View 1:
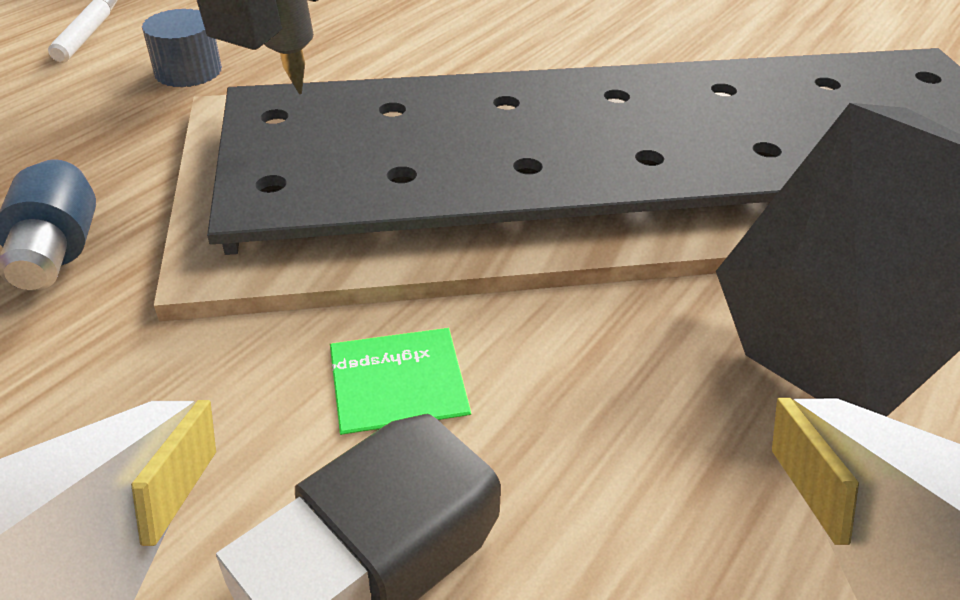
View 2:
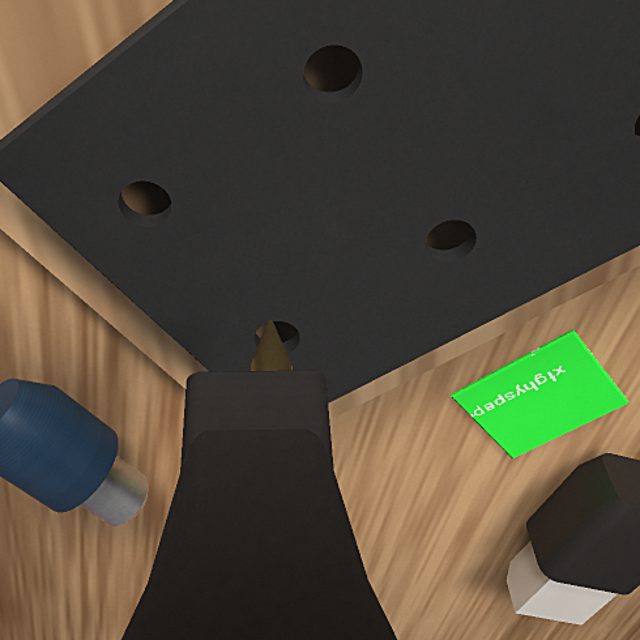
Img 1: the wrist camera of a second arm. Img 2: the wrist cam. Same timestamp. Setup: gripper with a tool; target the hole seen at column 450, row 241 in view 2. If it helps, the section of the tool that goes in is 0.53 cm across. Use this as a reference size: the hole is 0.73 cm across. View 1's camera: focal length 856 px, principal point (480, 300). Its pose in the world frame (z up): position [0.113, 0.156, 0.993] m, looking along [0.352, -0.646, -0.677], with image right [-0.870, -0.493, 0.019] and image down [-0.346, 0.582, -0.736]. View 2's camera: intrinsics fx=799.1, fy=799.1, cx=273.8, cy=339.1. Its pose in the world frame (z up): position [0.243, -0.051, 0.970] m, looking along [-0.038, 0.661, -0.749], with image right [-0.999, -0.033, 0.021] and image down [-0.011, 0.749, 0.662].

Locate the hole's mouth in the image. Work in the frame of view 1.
(401, 174)
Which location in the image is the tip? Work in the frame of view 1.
(300, 93)
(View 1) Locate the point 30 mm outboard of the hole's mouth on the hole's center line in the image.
(395, 59)
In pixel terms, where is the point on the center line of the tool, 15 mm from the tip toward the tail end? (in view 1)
(287, 37)
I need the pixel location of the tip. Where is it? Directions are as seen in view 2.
(270, 322)
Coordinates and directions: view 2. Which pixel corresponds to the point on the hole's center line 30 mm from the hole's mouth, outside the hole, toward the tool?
(498, 388)
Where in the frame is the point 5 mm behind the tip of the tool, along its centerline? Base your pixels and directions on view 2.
(270, 350)
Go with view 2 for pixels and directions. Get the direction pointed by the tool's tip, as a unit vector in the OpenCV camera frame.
[-0.02, -0.74, 0.68]
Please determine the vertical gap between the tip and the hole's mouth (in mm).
15.5
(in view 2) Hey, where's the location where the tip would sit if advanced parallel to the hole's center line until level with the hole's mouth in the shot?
(268, 253)
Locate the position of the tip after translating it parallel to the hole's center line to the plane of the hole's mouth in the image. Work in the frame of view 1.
(307, 149)
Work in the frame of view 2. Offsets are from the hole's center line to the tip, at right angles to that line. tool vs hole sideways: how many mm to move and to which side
26.2 mm, right
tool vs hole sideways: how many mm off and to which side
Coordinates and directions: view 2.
26.2 mm, left
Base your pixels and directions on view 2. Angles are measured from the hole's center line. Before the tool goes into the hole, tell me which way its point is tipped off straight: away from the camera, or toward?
Toward
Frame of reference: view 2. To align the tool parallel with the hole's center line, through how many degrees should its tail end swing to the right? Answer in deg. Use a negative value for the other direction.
1
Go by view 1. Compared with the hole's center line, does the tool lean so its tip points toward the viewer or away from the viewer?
away
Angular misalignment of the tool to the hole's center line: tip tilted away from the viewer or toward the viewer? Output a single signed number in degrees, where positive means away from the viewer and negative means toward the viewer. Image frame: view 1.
5
